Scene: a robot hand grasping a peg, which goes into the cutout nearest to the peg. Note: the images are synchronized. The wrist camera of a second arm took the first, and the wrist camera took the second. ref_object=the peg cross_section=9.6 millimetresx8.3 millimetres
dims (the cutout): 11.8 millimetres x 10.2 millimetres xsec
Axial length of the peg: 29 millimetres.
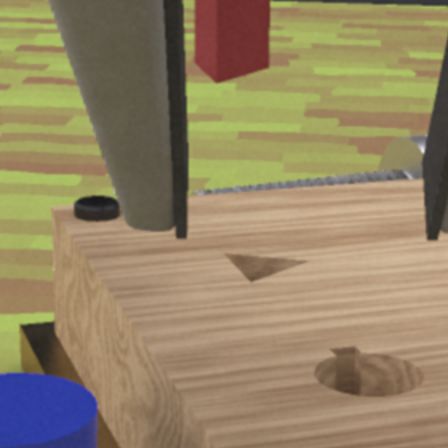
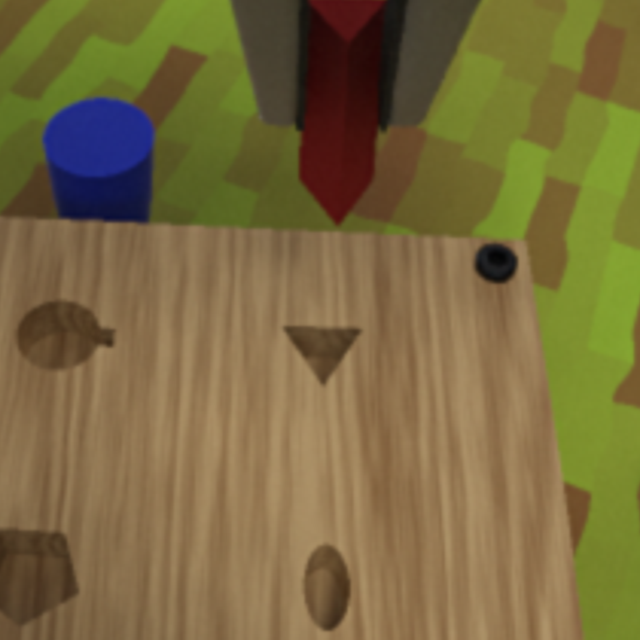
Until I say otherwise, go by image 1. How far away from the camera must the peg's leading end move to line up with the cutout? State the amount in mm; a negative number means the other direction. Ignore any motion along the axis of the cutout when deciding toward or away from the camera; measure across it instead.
+2.0
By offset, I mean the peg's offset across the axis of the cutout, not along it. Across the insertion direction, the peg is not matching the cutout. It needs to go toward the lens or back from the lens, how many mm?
Back from the lens, 2.0 mm.
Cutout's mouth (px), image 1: (261, 265)
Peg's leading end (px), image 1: (226, 71)
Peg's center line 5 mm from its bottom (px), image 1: (226, 31)
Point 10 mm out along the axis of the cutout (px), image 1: (263, 191)
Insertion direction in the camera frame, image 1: [-0.02, 0.92, 0.38]
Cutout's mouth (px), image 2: (322, 346)
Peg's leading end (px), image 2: (336, 195)
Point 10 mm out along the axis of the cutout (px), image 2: (329, 304)
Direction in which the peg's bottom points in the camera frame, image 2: [-0.02, 0.68, 0.73]
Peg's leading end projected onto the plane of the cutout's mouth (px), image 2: (319, 316)
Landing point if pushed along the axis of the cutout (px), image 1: (224, 269)
